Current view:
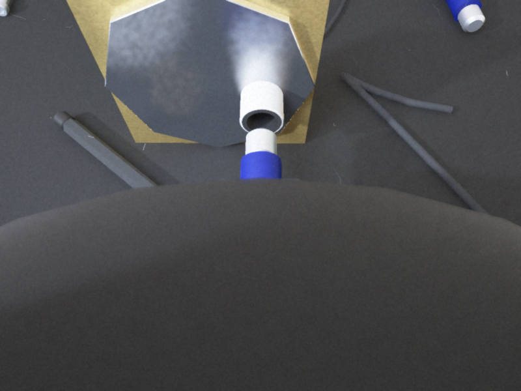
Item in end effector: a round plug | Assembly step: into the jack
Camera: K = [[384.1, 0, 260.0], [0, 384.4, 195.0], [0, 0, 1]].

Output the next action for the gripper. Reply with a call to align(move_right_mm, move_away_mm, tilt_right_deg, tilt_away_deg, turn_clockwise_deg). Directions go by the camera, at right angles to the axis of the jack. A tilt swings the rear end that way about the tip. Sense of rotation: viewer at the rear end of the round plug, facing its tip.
align(0.1, -0.1, 0, -1, 0)
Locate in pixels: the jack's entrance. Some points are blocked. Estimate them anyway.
[261, 122]
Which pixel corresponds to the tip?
[261, 134]
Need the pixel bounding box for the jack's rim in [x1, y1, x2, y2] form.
[246, 112, 277, 132]
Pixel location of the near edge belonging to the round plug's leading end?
[261, 128]
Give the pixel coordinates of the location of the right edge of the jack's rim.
[277, 122]
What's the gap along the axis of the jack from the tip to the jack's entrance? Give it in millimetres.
6 mm
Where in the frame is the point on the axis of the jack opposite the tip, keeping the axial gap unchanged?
[261, 134]
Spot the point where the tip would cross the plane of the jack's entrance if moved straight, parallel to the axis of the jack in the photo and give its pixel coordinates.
[261, 122]
